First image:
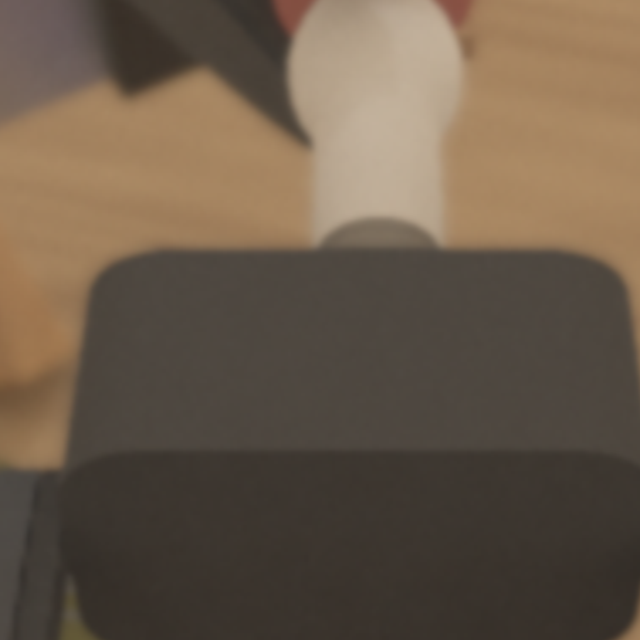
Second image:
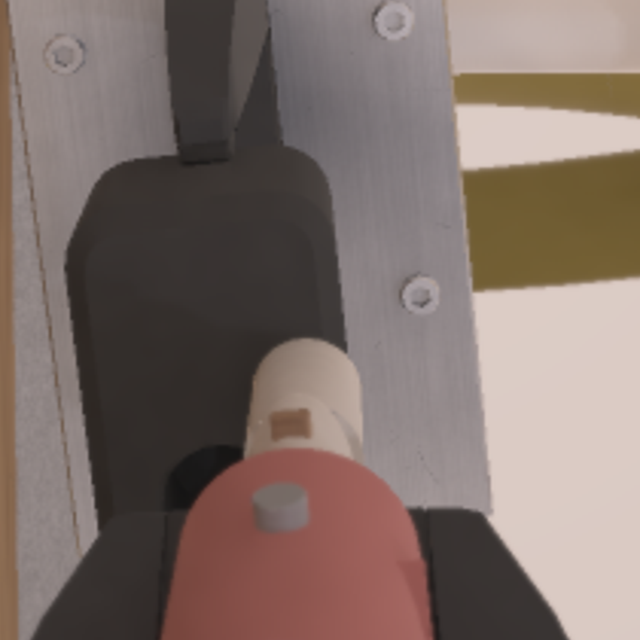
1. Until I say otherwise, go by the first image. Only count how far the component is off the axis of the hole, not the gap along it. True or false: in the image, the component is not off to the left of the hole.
True
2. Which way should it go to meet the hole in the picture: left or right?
Left
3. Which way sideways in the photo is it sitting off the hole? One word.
right
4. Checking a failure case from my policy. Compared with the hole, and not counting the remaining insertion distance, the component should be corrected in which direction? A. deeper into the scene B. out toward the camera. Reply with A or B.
A
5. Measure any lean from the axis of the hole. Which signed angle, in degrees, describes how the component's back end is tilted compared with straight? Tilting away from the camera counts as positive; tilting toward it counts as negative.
+2°
